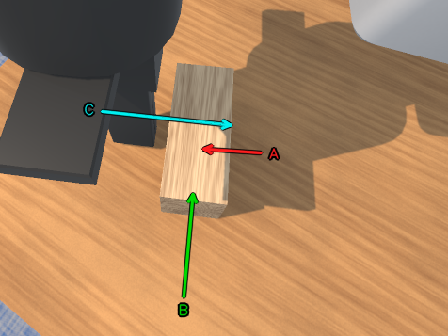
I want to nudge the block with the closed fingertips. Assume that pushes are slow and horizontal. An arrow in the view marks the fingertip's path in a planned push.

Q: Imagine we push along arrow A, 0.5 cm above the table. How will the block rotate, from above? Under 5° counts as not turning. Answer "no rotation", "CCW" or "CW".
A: no rotation
